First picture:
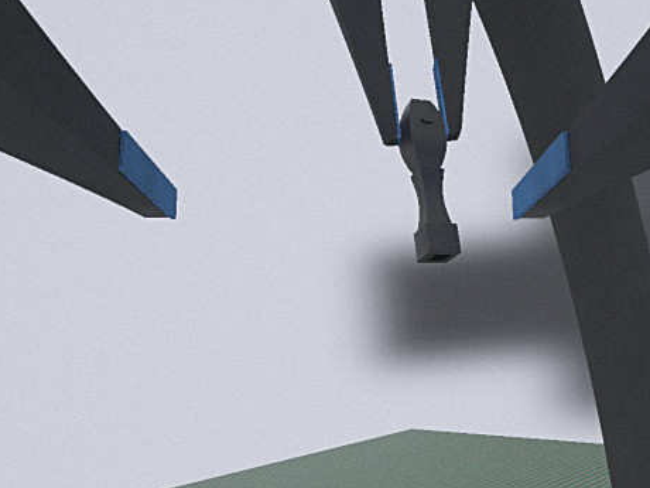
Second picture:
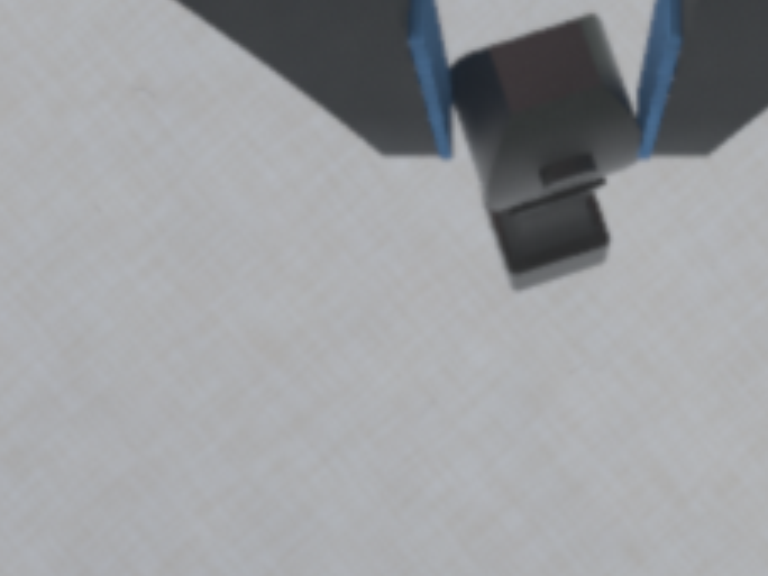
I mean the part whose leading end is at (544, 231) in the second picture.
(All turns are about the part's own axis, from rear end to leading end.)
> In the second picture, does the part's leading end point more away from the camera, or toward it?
away
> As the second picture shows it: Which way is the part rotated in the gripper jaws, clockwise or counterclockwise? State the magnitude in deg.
19 degrees counterclockwise
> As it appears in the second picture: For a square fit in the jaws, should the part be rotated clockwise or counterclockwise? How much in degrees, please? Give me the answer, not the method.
19 degrees clockwise
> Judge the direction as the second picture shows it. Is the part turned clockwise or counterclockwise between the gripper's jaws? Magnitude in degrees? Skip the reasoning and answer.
19 degrees counterclockwise
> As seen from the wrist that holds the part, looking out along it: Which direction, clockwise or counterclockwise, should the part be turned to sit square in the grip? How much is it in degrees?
19 degrees clockwise
